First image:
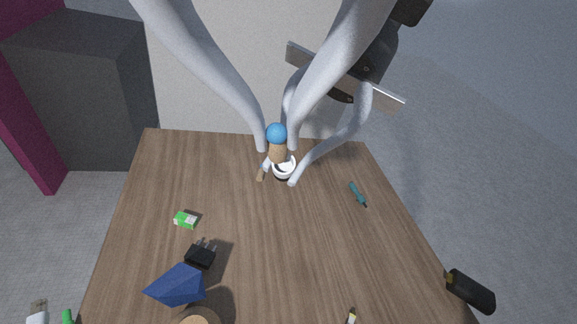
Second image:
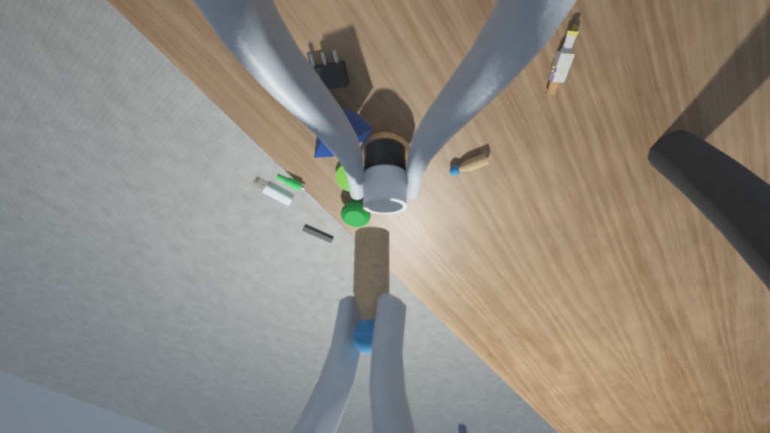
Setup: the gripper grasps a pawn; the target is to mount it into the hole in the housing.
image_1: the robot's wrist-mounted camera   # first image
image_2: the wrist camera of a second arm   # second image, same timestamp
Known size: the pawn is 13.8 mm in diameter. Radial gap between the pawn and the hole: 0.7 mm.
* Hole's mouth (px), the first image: (283, 163)
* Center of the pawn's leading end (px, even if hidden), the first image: (277, 154)
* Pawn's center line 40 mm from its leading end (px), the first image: (276, 132)
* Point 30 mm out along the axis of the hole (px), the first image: (283, 150)
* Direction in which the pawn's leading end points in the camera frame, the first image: [-0.03, 0.27, 0.96]
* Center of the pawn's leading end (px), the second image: (372, 231)
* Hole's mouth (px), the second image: (385, 206)
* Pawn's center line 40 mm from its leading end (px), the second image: (370, 338)
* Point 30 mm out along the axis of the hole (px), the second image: (385, 280)
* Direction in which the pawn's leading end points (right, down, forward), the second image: [0.00, -0.94, 0.33]
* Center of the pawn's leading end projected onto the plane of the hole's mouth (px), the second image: (372, 206)
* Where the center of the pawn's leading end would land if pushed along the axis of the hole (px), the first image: (278, 159)
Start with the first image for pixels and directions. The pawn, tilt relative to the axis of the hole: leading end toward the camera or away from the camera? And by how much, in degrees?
0°
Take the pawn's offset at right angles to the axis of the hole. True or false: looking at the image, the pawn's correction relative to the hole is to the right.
True
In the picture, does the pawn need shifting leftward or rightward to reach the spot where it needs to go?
It needs shifting rightward.
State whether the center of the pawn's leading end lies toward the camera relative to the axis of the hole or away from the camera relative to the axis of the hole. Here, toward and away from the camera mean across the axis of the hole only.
Away
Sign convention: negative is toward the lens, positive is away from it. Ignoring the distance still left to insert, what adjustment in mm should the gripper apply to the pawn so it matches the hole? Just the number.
-3
